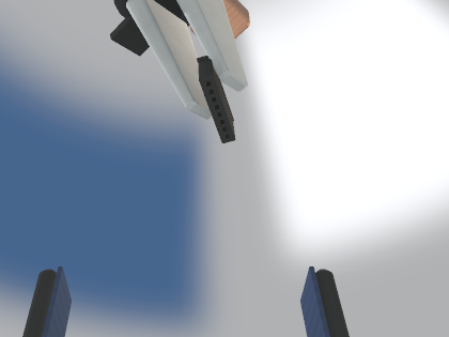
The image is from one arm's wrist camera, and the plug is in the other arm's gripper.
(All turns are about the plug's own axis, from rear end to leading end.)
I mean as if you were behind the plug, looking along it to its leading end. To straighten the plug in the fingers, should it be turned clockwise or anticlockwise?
Clockwise
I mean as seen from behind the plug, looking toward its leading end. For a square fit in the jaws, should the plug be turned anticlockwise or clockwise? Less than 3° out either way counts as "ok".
Clockwise
